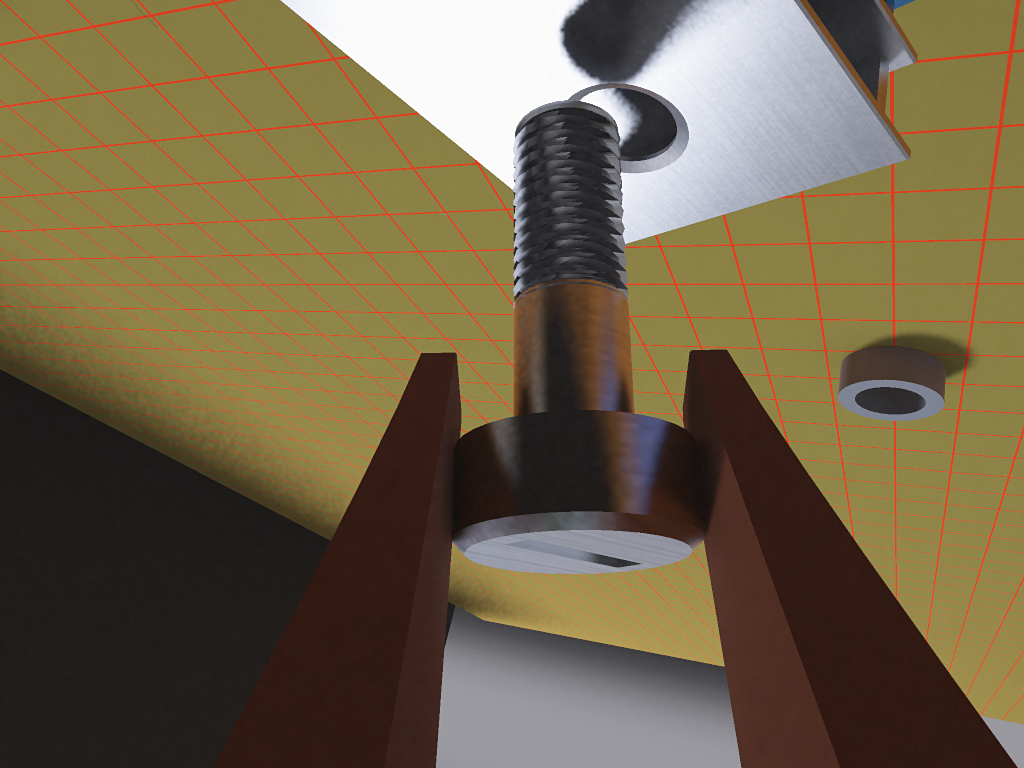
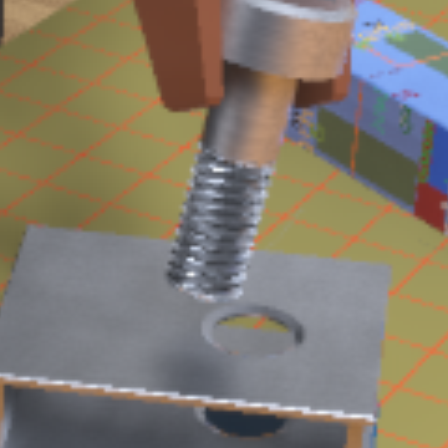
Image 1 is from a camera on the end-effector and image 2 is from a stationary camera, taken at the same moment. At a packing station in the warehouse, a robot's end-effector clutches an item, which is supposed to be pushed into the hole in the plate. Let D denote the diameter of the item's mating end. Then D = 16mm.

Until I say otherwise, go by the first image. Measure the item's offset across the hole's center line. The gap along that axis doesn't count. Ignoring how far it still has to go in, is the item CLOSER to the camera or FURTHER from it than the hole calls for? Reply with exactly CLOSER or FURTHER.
CLOSER

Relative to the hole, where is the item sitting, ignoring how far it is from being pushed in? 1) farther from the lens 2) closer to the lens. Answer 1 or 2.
2

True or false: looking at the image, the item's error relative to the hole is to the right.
False

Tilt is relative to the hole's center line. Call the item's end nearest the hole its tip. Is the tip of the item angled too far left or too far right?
Too far left

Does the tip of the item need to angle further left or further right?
Further right
